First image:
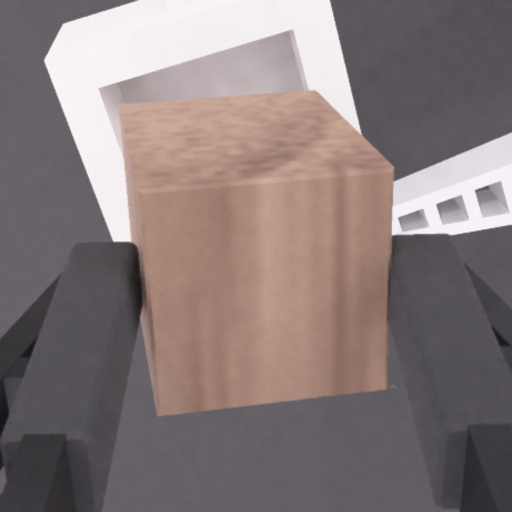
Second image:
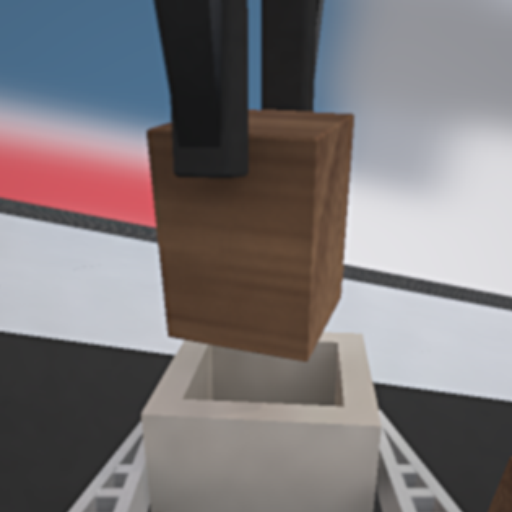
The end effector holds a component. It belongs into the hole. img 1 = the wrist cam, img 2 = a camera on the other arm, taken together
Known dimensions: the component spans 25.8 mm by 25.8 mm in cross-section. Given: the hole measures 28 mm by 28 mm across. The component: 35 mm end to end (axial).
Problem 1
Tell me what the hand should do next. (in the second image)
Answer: Tilt the component's tail end 7° further from the camera, pivoting on its leading end. Roll it 14° anticlockwise, as seen from its tail end. Move the component 0.002 m to the right and 0.001 m nearer to the camera. Then guide it straight in.

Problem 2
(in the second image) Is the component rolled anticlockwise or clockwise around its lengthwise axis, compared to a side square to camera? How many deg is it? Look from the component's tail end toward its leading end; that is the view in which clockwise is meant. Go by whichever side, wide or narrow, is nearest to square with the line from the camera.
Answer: Clockwise, 20°

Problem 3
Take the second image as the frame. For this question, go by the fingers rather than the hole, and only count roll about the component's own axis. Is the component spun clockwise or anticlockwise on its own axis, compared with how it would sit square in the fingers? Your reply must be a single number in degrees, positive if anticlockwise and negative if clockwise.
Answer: 0

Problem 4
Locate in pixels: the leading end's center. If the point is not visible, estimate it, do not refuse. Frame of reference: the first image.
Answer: (222, 191)

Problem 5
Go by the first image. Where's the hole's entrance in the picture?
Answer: (223, 152)

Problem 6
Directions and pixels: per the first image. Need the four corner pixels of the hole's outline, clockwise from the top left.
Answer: (97, 88), (293, 28), (340, 213), (161, 264)

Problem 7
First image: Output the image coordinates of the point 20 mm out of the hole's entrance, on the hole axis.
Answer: (229, 204)

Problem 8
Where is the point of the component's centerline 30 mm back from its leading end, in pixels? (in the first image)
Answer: (262, 278)

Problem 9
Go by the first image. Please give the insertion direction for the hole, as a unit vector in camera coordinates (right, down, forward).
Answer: [-0.05, -0.47, 0.88]

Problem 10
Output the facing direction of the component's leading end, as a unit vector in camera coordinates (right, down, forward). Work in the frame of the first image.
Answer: [-0.17, -0.43, 0.89]

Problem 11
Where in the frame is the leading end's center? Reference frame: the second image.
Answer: (260, 317)

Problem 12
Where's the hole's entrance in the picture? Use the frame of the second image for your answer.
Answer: (269, 367)

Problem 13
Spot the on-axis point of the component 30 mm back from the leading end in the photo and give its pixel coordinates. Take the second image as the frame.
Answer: (258, 154)

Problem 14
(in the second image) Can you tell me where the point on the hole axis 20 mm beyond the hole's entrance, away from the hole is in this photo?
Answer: (269, 267)

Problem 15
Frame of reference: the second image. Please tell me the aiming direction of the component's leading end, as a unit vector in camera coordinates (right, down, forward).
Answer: [0.00, 0.87, 0.49]

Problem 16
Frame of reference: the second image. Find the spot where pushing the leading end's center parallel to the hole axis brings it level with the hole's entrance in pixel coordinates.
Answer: (260, 364)

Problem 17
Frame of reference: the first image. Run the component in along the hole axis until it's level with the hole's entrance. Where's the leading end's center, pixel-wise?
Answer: (220, 166)
